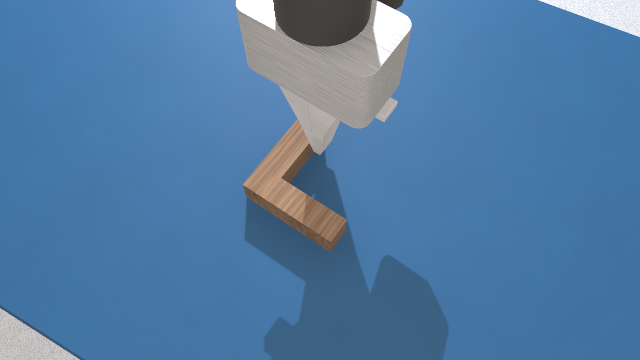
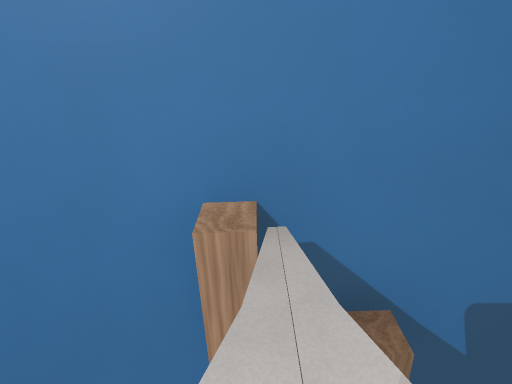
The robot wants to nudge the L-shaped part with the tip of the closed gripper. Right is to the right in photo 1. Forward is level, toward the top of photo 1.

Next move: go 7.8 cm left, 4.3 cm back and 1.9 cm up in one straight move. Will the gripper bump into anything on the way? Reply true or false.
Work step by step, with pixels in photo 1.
Path of the gripper's tip: (322, 146) to (225, 181)
Height above the table: 1.4 cm to 3.3 cm
After 0.7 cm, a finger hits the L-shaped part at (303, 149).
Answer: true
